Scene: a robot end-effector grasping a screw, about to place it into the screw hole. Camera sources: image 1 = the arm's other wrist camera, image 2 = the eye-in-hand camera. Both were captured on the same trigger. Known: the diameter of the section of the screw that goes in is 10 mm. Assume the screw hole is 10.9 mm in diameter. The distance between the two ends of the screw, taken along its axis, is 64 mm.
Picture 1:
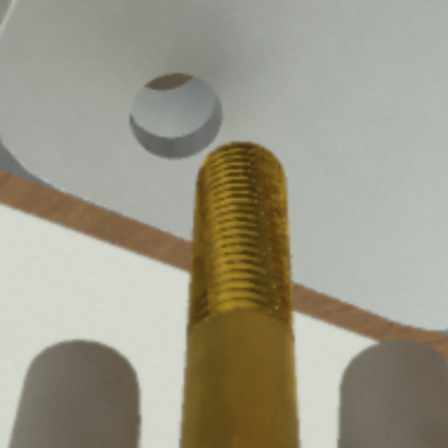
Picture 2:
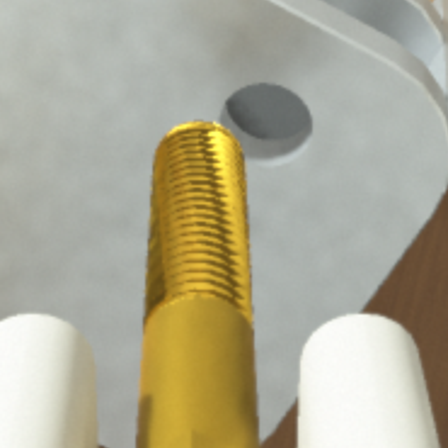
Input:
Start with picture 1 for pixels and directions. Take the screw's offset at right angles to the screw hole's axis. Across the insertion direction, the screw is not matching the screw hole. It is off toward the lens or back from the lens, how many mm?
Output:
Back from the lens, 4 mm.
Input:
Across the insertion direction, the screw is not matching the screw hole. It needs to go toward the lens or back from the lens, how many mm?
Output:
Toward the lens, 4 mm.
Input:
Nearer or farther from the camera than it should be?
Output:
farther
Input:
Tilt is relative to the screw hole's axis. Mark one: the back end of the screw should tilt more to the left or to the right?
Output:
right
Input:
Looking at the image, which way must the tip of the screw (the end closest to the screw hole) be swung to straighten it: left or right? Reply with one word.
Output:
left
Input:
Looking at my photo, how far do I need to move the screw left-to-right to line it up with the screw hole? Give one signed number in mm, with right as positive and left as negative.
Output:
-5 mm
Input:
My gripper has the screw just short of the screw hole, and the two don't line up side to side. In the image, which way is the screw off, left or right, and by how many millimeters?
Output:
Right, 5 mm
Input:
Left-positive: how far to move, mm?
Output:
5 mm
